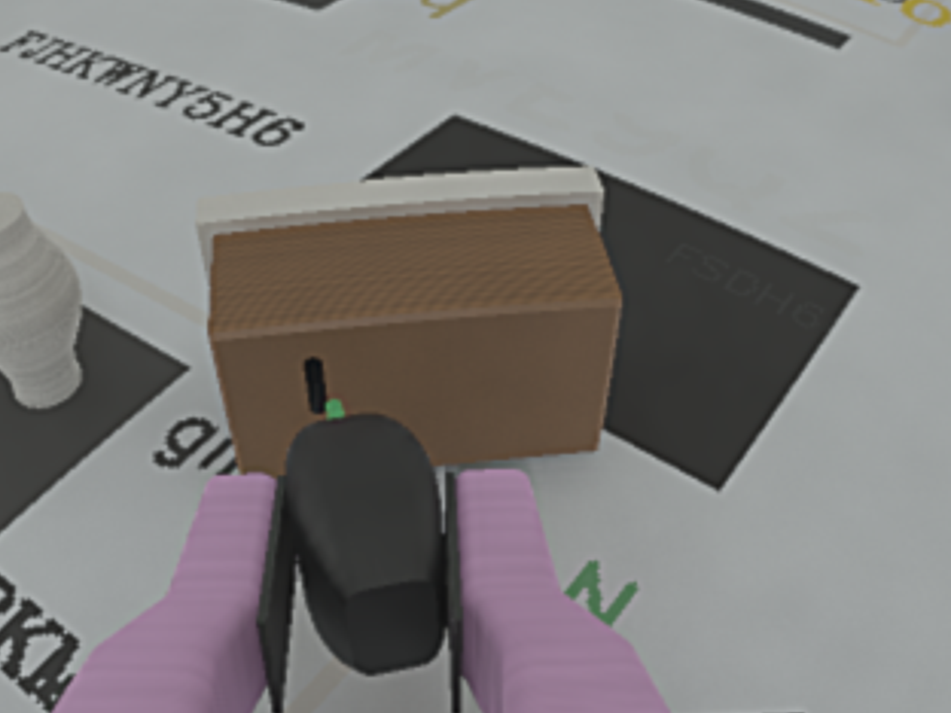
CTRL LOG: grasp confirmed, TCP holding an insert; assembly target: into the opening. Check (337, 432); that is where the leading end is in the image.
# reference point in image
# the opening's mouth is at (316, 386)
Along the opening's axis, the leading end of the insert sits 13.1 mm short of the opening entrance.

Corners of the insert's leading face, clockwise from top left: (325, 401), (340, 398), (347, 462), (334, 464)
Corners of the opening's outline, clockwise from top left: (302, 358), (322, 356), (329, 413), (310, 415)
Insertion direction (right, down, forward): [-0.11, -0.80, 0.59]
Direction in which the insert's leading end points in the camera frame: [-0.22, -0.61, 0.76]
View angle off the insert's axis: 34°
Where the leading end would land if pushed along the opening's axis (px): (332, 369)
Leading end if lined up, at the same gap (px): (319, 449)
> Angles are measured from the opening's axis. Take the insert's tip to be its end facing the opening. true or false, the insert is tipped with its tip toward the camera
false
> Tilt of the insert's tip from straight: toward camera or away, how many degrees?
Away, 15°
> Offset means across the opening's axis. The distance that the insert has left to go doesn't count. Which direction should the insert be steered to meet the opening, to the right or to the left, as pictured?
It should be steered to the left.
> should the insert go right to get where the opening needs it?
no
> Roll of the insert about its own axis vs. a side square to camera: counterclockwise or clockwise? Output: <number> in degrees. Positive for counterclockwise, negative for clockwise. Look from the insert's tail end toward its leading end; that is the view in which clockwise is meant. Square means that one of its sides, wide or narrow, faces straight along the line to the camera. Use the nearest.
-7
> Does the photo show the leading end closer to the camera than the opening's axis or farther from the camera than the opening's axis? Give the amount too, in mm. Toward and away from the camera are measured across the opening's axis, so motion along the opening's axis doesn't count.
3.4 mm closer
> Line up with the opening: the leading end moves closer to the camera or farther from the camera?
Farther
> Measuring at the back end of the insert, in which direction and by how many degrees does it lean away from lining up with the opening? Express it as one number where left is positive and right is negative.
-6°
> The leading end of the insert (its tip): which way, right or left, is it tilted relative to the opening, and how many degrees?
Left, 6°
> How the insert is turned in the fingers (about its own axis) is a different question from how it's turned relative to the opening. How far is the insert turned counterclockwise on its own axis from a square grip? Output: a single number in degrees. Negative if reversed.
+3
